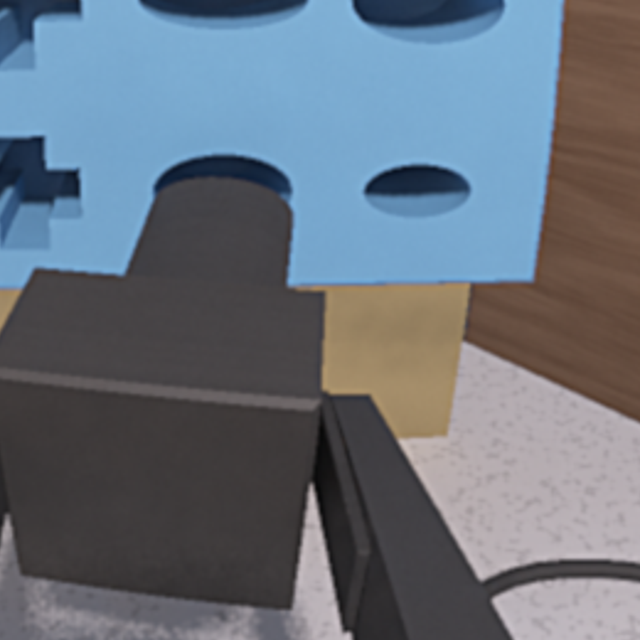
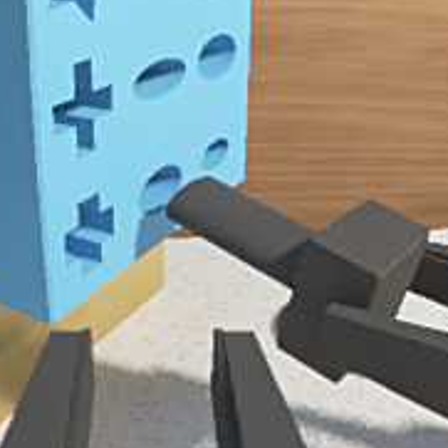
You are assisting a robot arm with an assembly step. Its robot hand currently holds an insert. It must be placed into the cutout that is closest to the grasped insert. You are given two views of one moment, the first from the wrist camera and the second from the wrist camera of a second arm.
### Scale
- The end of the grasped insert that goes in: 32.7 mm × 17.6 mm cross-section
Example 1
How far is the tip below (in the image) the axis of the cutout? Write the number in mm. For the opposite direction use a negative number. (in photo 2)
0.6
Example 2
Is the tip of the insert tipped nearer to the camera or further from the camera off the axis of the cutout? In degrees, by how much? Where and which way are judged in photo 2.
further, 5°
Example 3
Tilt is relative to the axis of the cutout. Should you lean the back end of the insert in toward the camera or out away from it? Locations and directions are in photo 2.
away
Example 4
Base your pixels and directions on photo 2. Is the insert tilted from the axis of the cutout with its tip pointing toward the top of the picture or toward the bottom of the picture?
up
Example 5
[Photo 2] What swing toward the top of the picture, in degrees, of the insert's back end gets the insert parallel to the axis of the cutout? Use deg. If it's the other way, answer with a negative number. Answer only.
13
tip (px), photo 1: (222, 213)
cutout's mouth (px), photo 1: (222, 191)
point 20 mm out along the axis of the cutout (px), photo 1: (228, 219)
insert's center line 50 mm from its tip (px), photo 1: (189, 347)
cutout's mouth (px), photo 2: (161, 189)
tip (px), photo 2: (192, 198)
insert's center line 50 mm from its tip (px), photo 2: (296, 255)
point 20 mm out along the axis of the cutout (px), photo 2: (204, 199)
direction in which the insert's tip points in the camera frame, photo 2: [-0.73, -0.43, 0.53]
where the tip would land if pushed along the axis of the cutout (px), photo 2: (159, 190)
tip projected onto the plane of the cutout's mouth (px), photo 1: (218, 192)
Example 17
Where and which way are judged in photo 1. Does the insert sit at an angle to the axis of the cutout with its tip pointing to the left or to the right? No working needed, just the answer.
right
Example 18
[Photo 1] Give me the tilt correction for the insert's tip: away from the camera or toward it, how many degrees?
Away from the camera, 8°
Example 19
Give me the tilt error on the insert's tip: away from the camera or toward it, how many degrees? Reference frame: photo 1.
Toward the camera, 8°
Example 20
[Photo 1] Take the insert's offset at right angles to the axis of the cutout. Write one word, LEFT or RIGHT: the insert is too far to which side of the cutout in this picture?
LEFT
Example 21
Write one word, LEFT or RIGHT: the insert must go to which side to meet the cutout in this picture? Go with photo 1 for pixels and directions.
RIGHT
